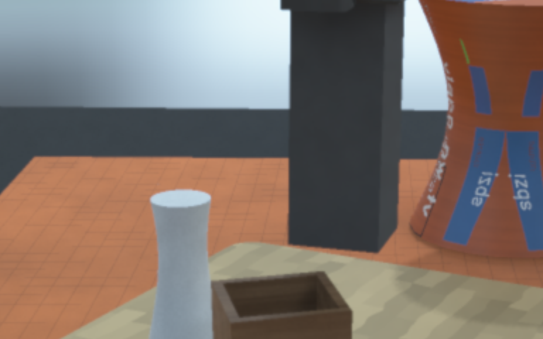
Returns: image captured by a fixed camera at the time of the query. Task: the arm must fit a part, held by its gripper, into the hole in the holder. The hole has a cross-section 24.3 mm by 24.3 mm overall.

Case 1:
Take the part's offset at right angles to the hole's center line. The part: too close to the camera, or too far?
Too far

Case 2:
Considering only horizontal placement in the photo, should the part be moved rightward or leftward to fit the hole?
It should be moved leftward.

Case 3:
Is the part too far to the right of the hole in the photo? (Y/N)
Y
